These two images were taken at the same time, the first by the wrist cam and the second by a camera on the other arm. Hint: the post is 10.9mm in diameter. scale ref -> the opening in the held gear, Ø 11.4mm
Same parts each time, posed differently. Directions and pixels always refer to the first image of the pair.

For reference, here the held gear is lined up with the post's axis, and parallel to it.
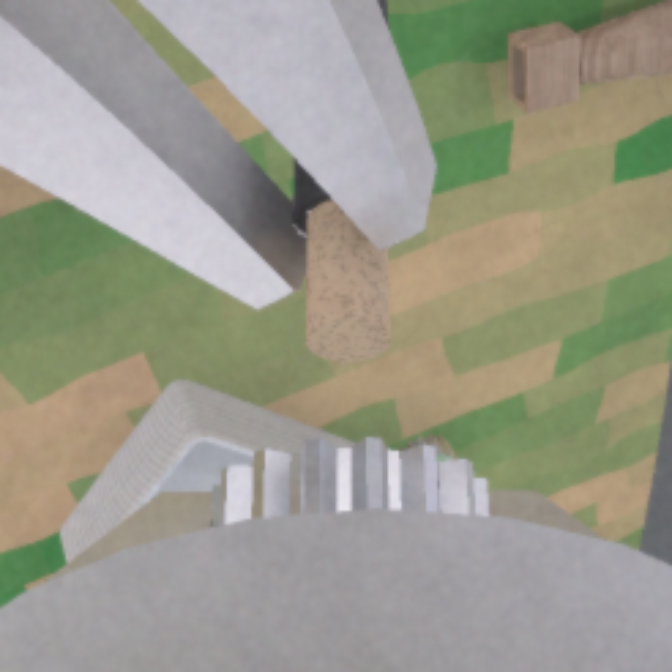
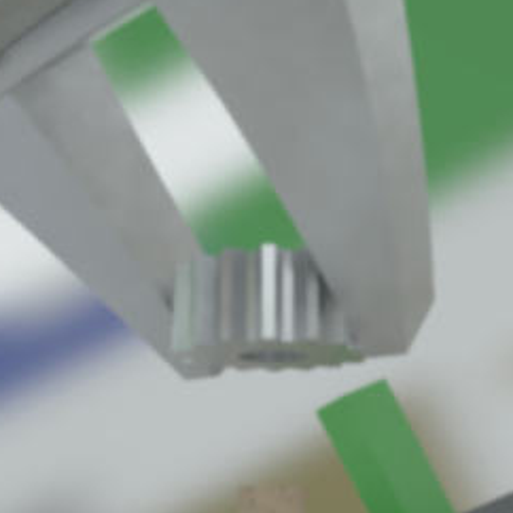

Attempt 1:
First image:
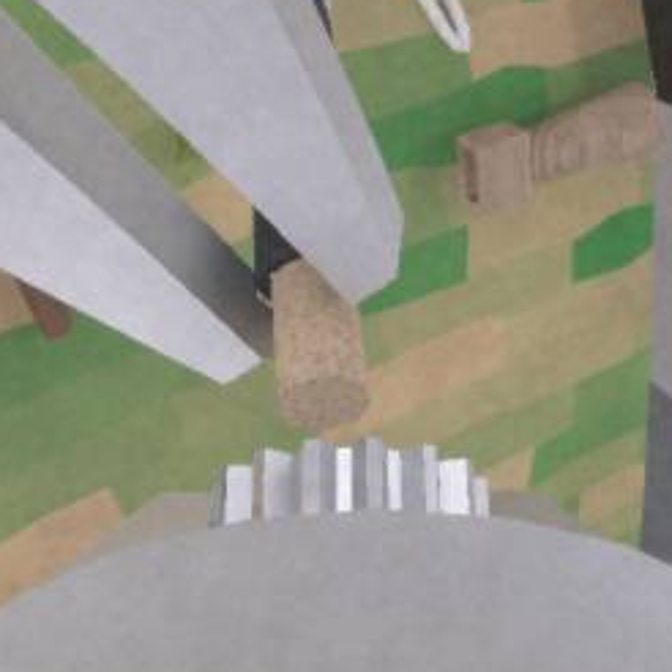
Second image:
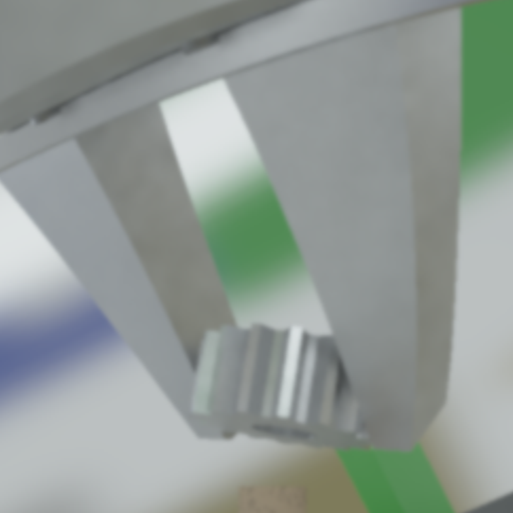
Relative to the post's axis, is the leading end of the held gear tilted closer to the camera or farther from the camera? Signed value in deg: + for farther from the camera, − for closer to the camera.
-8
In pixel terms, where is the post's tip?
(324, 404)

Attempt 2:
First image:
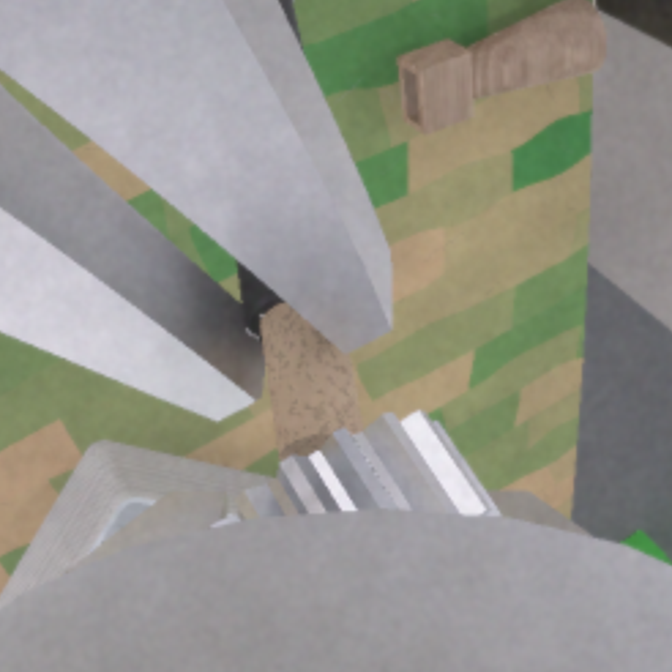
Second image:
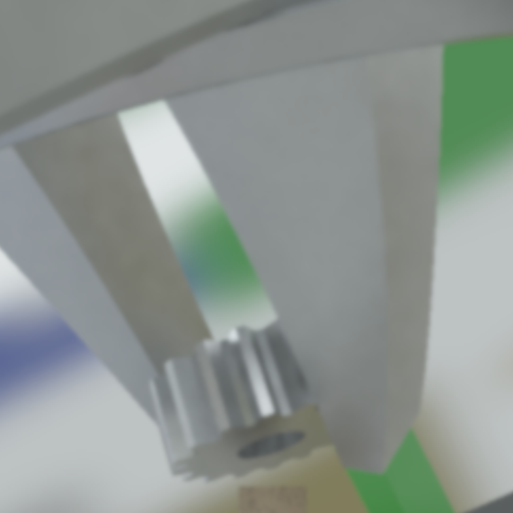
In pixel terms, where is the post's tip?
(322, 452)

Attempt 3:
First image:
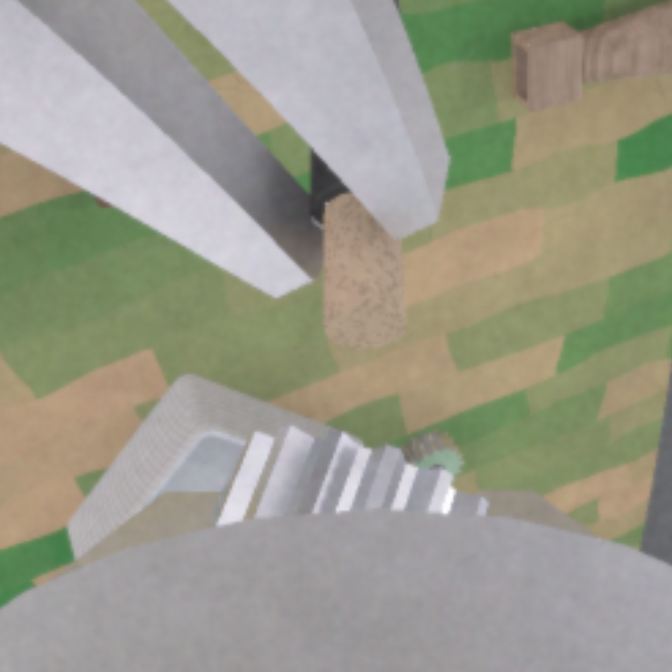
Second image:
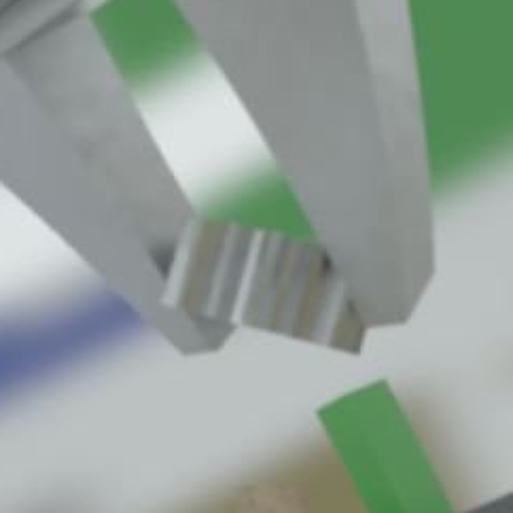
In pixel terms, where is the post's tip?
(365, 328)

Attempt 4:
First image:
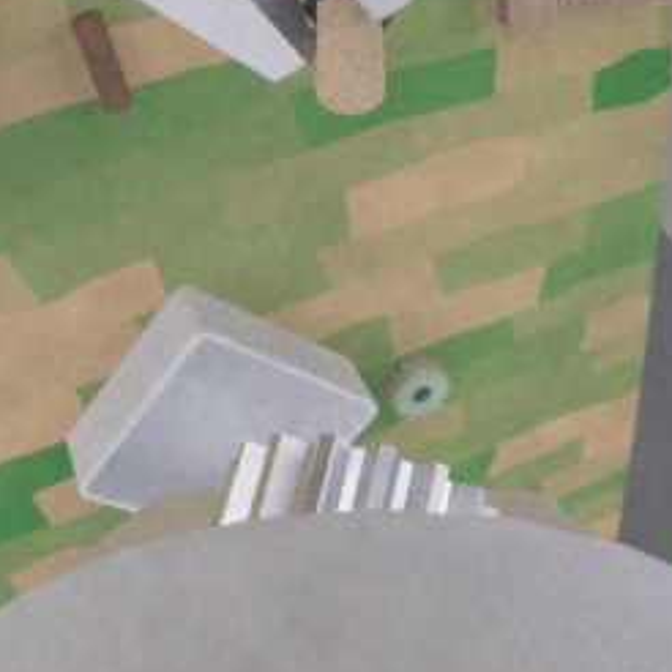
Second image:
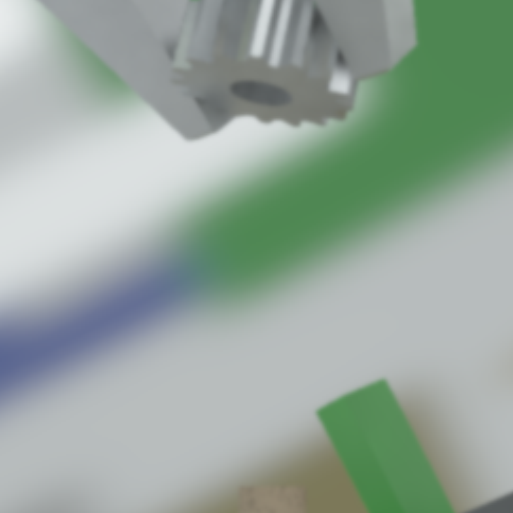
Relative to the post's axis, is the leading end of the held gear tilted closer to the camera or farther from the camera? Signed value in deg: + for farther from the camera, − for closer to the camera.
0
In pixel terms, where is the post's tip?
(350, 90)

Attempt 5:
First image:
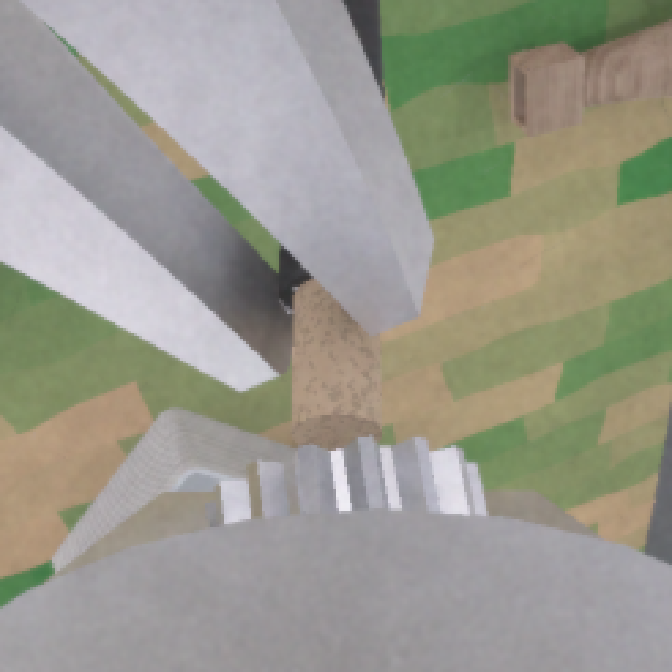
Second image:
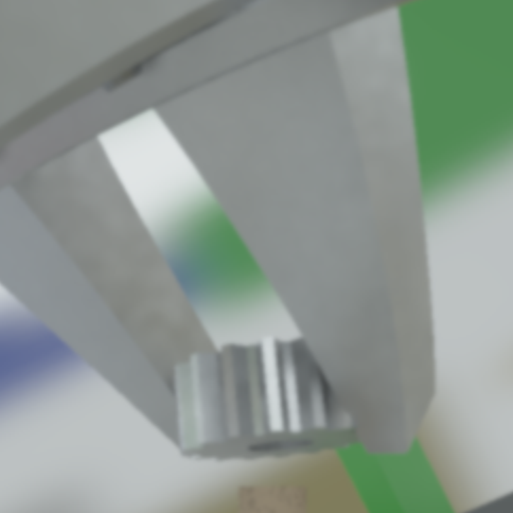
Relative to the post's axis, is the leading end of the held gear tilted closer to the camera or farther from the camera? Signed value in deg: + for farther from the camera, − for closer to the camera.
0
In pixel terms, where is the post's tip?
(337, 434)
